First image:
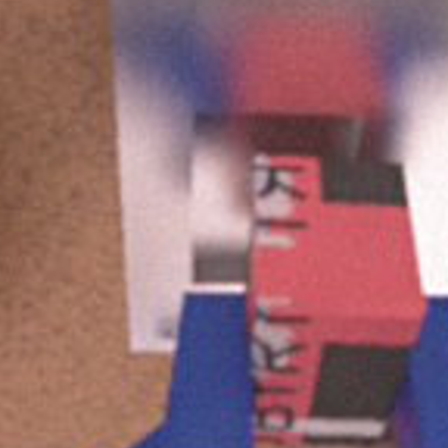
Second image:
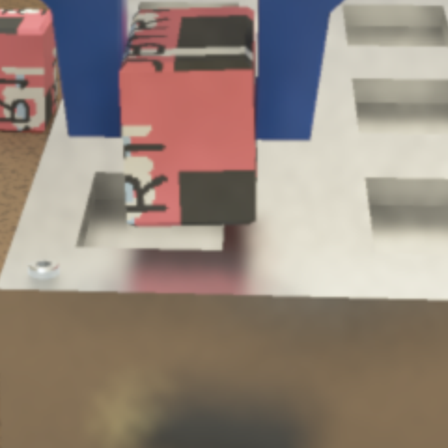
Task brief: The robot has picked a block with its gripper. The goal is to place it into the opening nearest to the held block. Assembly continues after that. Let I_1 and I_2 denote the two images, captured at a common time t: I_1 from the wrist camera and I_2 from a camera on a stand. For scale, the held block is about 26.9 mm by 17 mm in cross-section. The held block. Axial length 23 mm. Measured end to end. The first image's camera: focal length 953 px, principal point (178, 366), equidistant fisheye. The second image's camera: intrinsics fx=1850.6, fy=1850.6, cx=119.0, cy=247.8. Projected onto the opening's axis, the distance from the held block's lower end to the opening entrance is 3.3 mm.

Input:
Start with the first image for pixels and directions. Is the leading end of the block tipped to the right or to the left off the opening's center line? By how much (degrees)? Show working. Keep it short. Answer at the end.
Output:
Leading end at (317, 234)
20 mm back along its center line: (325, 366)
If it were straight, that would be at (333, 364)
The difference has a component of 8.2 px to the left
At about 8.99 px/mm, that's 8.2 / 8.99 = 0.9 mm
Its rear end leans asin(0.9 / 20) = 3° that way, so its leading end points to the right
Answer: right, 3°

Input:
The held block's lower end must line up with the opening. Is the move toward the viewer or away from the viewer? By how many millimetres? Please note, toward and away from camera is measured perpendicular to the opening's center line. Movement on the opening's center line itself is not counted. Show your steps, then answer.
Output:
The first image: leading end at (317, 234), opening at (270, 206)
The second image: leading end at (195, 191), opening at (155, 208)
Let g be the gap along the axis, d the offset away from the first image's camera, and s the offset to the right in the first image
s ≈ 5.4 mm
In the first image it looks 3.9 mm out along the axis: 0.7 g + 0.72 d - 0.02 s = 3.9
In the second image it looks 2.4 mm out along the axis: 0.93 g - 0.36 d + 0.04 s = 2.4
Solving: g = 3.3 mm, d = 2.4 mm
Answer: toward, 2.4 mm

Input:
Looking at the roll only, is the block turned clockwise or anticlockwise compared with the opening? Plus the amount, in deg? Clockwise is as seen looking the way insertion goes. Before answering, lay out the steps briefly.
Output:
Across its leading end, its midline runs from (256, 231) to (376, 237)
Matched to the opening, that would run from (256, 231) to (376, 237)
So it's rolled about 0°
Answer: 0°

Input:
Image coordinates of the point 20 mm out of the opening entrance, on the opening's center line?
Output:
(281, 332)

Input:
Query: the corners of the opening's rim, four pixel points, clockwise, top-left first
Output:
(193, 112), (363, 115), (333, 285), (190, 284)

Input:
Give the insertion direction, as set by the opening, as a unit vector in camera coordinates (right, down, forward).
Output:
[0.00, -0.80, 0.59]

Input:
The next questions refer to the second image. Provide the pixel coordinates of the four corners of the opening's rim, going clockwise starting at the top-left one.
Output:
(95, 171), (227, 174), (221, 250), (75, 246)

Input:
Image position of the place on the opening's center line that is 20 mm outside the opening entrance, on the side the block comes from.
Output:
(155, 71)

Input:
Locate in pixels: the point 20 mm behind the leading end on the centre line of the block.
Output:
(190, 52)

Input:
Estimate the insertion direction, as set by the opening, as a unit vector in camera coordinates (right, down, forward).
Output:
[0.01, 0.93, 0.38]

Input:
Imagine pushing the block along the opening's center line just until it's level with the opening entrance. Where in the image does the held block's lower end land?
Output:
(195, 213)

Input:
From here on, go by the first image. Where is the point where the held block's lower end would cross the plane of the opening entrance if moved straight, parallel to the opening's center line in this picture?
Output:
(314, 215)

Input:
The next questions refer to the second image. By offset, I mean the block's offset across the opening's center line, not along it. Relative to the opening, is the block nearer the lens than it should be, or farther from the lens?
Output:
Nearer

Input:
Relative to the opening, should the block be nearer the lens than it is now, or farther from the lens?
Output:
Farther

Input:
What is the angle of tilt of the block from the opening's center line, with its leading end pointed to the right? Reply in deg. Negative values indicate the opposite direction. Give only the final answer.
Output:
3

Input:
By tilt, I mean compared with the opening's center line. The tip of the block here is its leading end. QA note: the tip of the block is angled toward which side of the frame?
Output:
Right
